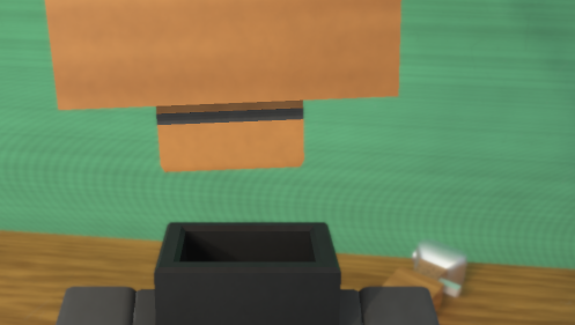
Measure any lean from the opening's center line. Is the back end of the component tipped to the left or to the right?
left

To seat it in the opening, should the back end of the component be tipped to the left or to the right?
right

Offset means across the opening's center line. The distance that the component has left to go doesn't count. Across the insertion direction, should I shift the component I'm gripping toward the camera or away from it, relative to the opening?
I should shift it away from the camera.

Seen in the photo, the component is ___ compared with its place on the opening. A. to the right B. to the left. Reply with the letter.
B
